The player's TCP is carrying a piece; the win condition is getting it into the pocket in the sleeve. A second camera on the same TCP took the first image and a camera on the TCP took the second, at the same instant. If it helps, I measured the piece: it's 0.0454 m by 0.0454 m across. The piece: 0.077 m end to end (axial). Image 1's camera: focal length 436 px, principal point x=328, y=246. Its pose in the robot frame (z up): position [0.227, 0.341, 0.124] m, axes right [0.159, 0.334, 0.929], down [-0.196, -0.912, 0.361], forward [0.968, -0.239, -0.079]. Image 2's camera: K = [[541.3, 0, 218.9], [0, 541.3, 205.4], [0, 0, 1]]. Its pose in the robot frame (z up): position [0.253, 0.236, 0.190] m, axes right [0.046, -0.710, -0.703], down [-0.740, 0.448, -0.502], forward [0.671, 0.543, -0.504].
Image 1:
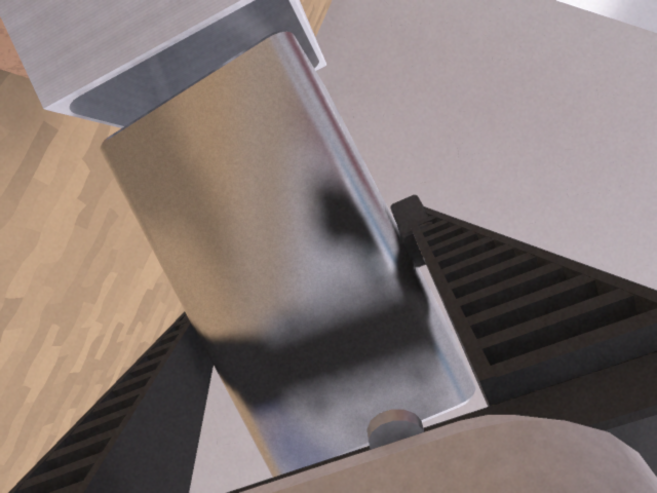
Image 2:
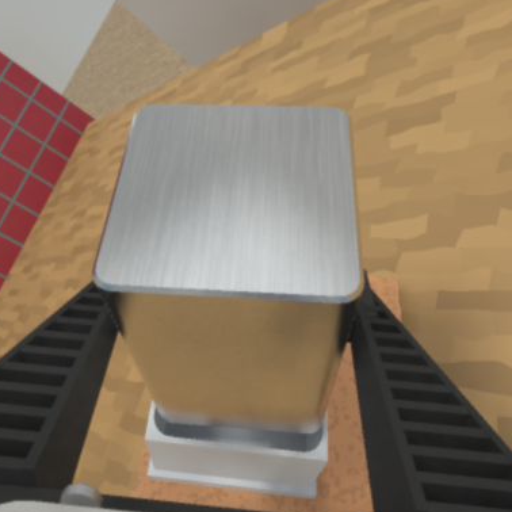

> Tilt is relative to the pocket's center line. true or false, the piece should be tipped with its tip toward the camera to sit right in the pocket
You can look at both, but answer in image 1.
true

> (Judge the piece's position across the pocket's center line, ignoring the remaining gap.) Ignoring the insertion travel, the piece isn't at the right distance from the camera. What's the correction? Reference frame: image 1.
Bring it closer to the camera.

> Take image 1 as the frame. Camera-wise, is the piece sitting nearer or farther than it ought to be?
farther

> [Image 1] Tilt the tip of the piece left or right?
Right

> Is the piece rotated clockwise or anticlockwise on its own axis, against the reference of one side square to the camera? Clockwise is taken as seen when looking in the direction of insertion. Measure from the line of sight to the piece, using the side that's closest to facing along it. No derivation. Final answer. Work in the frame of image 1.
anticlockwise
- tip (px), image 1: x=228, y=112
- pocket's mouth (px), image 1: x=214, y=83
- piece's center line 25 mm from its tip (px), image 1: x=276, y=205
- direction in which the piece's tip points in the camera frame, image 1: [-0.46, -0.89, -0.02]
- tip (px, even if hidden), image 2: x=244, y=349
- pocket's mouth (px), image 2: x=242, y=361
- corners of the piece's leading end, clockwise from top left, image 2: x=181, y=281, x=317, y=288, x=320, y=432, x=160, y=419
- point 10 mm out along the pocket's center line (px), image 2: x=244, y=347
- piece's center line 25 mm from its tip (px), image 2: x=241, y=311
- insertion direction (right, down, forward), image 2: [-0.01, 0.63, 0.78]
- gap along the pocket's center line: 7 mm
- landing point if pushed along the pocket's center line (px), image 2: x=243, y=359
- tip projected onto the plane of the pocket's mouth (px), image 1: x=215, y=84

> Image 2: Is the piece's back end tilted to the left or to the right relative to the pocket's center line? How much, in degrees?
left, 4°

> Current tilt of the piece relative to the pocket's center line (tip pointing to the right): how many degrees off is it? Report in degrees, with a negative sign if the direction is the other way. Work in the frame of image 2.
+4

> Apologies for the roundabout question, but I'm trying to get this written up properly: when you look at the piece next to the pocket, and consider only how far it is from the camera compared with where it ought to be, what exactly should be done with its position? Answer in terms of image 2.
Move it closer to the camera

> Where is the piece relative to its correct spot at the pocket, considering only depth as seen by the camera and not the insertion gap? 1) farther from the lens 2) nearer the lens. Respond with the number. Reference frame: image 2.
1
